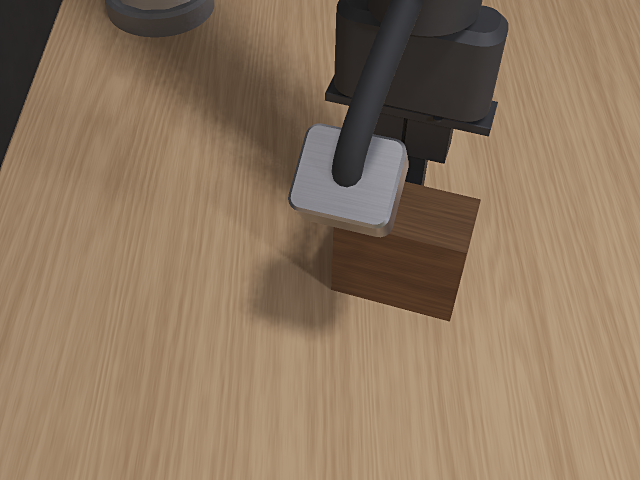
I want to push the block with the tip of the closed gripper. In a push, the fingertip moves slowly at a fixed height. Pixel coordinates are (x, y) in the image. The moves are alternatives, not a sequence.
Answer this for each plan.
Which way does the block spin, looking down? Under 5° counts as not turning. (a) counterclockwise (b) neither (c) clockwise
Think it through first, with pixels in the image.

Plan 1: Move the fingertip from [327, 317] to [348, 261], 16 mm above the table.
Center of mass: [402, 246]
Looking along the push, its line passes 30 mm left of the center of mass.
Pushing on the left turns it clockwise.
Answer: c

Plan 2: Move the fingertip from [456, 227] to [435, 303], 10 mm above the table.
Center of mass: [402, 246]
Looking along the push, its line passes 26 mm left of the center of mass.
Pushing on the left turns it clockwise.
Answer: c
